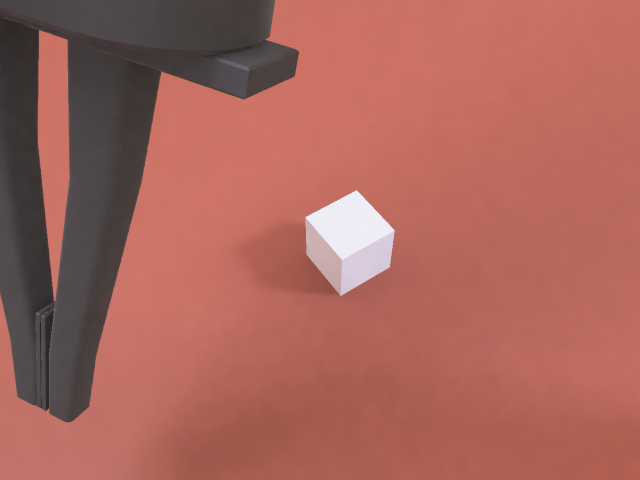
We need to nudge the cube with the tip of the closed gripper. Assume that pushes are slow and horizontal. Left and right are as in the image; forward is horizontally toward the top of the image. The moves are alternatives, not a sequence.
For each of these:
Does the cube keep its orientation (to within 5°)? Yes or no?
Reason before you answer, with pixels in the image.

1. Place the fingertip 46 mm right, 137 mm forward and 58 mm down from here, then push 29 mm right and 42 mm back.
Center of mass: (348, 243)
Path: (254, 181) to (314, 252)
Looking along the push, its line passes 13 mm right of the center of mass.
Pushing on the right turns it counterclockwise.
Answer: No

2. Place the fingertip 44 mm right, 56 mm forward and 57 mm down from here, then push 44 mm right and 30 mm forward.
Center of mass: (348, 243)
Path: (236, 329) to (344, 268)
Looking along the push, its line passes 7 mm right of the center of mass.
Pushing on the right turns it counterclockwise.
Answer: No

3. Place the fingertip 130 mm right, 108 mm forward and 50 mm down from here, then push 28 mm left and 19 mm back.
Center of mass: (348, 243)
Path: (440, 218) to (379, 252)
Looking along the push, its line passes 13 mm left of the center of mass.
Pushing on the left turns it clockwise.
Answer: No

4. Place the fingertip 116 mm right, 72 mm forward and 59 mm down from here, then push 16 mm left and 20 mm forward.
Center of mass: (348, 243)
Path: (412, 297) to (371, 259)
Looking along the push, its line passes 6 mm right of the center of mass.
Pushing on the right turns it counterclockwise.
Answer: No

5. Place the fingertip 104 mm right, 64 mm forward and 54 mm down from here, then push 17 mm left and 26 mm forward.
Center of mass: (348, 243)
Path: (385, 308) to (341, 257)
Looking along the push, its line passes 6 mm left of the center of mass.
Pushing on the left turns it clockwise.
Answer: No
